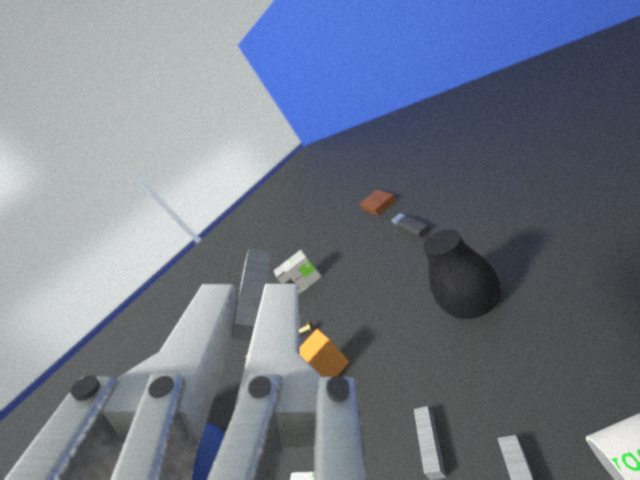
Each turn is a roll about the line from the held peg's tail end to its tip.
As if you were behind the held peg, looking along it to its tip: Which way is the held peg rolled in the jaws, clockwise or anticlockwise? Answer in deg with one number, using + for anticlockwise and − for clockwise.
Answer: -18.9
